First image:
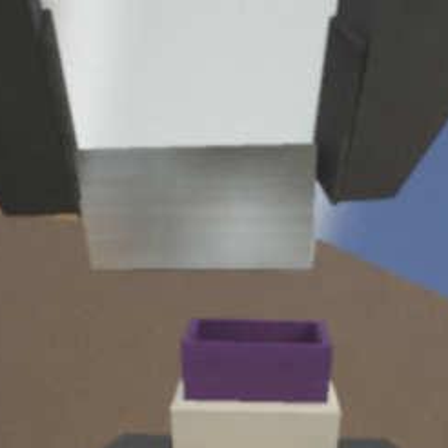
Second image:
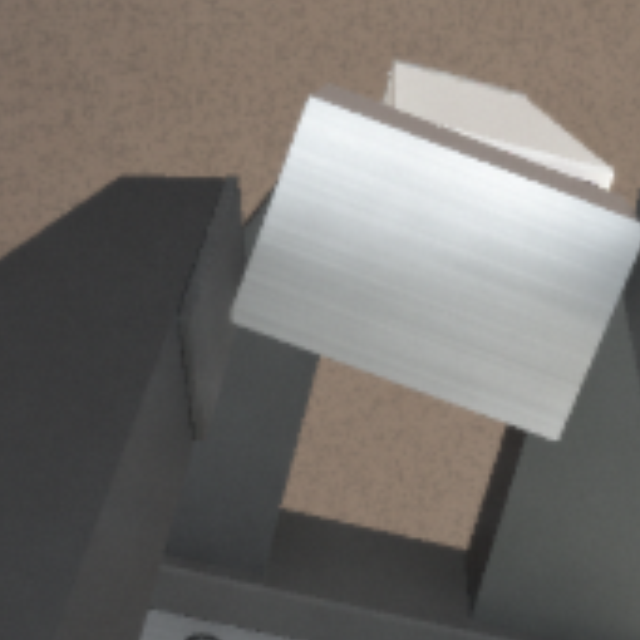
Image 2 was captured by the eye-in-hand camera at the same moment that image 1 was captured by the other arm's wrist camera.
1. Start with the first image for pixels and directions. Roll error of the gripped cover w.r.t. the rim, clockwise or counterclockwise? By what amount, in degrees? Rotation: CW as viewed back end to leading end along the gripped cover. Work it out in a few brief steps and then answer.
Across its leading end, its midline runs from (117, 257) to (313, 256)
Matched to the rim, that would run from (114, 259) to (313, 254)
So it's rolled about 6° clockwise
Answer: Clockwise, 6°
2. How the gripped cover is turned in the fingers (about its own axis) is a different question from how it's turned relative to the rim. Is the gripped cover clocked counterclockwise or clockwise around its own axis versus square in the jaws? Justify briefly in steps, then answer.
Across its leading end, its midline runs from (117, 257) to (313, 256)
Square in the fingers, that would run from (111, 263) to (308, 251)
So it's rolled about 19° clockwise
Answer: Clockwise
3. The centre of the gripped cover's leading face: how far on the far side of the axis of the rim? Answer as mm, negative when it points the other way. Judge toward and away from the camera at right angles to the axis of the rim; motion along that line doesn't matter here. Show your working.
The first image: leading end at (213, 257), rim at (257, 331)
The second image: leading end at (438, 235), rim at (494, 230)
Let g be the gap along the axis, d the offset away from the first image's camera, and s the offset to the right in the first image
s ≈ -5.9 mm
In the first image it looks 9.5 mm out along the axis: 0.95 g + 0.3 d + 0.01 s = 9.5
In the second image it looks -1.4 mm out along the axis: 0.24 g - 0.79 d + 0.56 s = -1.4
Solving: g = 9.9 mm, d = 0.6 mm
Answer: +0.6
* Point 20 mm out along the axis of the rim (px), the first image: (260, 172)
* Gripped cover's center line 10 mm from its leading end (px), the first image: (208, 172)
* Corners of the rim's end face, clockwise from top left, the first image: (190, 317), (324, 320), (333, 346), (180, 342)
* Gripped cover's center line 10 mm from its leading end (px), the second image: (437, 264)
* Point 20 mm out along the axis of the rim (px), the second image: (517, 287)
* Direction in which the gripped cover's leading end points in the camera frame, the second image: [-0.01, -0.17, 0.99]
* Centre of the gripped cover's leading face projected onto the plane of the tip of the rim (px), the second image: (434, 212)
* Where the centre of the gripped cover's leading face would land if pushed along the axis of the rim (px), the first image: (215, 329)
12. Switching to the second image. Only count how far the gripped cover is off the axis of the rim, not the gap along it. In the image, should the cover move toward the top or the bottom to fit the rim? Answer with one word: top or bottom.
bottom
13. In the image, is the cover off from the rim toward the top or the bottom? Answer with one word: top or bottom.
top
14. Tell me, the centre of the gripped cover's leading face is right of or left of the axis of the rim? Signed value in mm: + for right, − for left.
-5.7
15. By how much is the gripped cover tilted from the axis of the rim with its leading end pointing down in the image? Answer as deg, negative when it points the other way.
0
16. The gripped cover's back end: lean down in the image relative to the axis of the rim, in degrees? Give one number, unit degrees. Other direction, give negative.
0
